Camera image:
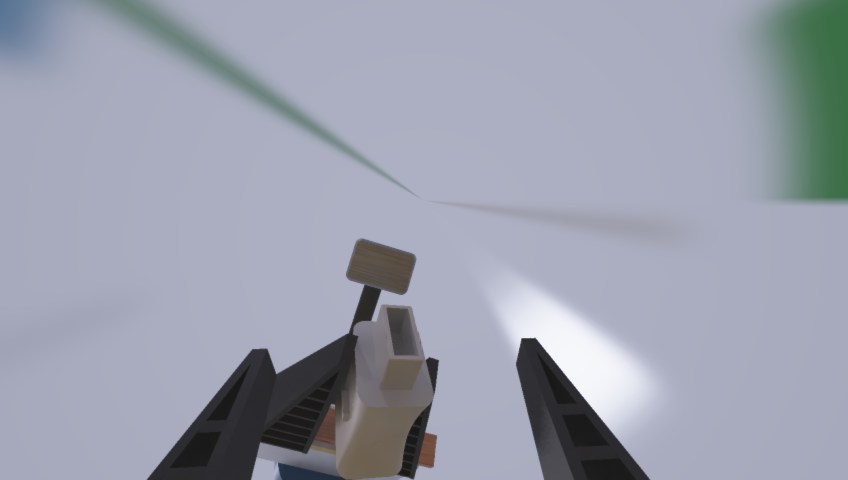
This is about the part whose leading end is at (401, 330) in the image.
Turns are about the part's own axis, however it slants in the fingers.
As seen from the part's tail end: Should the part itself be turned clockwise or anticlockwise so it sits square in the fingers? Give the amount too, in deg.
anticlockwise, 14°
